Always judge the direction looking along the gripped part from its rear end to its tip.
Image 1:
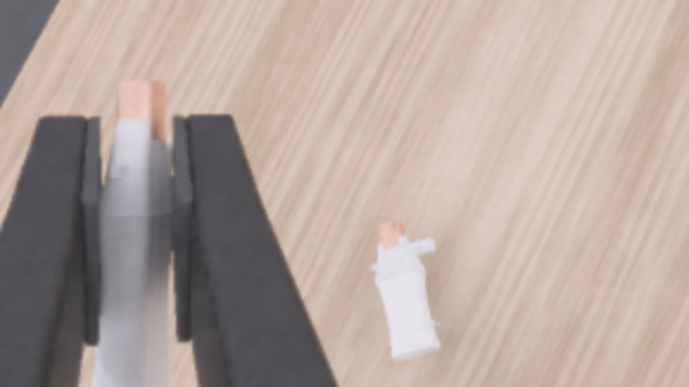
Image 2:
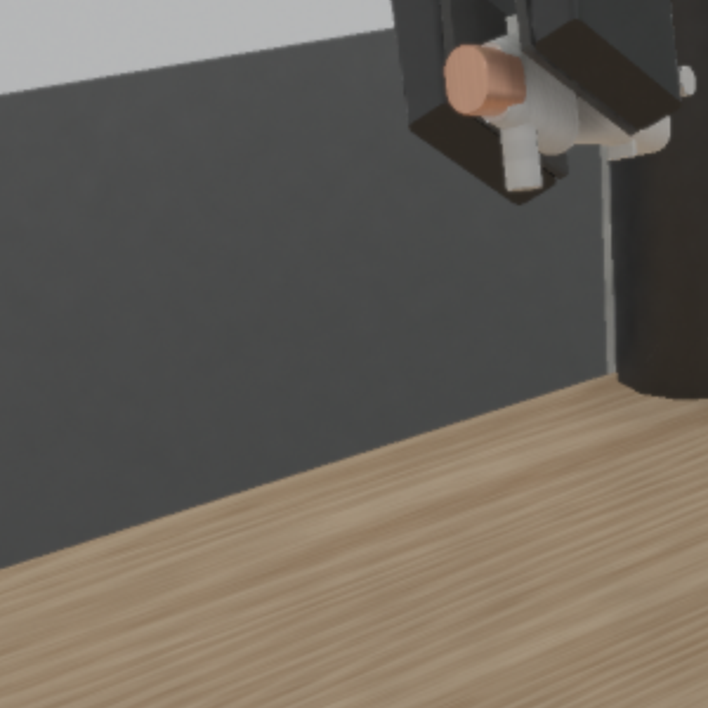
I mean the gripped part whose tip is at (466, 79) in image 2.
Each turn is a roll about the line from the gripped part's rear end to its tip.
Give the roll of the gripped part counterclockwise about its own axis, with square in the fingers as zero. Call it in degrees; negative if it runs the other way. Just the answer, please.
20
